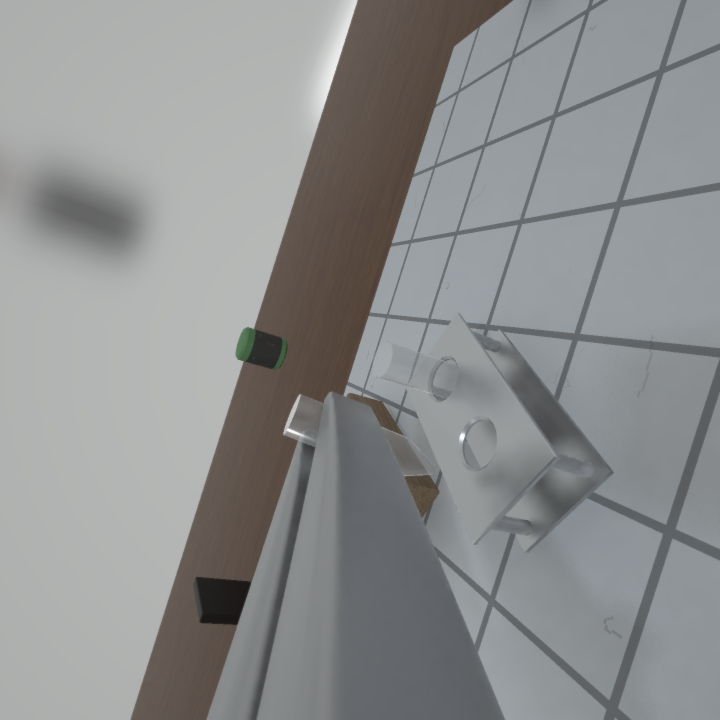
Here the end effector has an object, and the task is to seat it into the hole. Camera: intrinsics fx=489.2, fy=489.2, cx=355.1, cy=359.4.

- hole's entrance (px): (476, 443)
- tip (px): (432, 469)
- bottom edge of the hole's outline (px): (471, 468)
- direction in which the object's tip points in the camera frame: [0.91, 0.39, 0.17]
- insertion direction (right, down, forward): [0.87, 0.27, 0.42]
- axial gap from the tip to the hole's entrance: 10.8 mm
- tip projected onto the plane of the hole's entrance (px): (457, 475)
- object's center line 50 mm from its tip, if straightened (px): (293, 438)
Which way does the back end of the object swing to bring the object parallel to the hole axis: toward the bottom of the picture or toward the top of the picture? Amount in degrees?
down, 7.7 deg
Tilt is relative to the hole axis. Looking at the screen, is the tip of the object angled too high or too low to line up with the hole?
Too low
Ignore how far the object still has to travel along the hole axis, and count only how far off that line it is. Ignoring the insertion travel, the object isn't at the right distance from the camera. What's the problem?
It's too far from the camera.
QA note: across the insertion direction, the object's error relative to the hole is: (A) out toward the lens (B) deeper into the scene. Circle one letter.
B
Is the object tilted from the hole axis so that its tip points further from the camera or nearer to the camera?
nearer
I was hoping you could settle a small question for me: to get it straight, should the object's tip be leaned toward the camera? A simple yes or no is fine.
No
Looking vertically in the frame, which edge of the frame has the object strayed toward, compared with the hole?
The bottom edge
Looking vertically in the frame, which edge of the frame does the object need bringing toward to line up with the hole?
The top edge
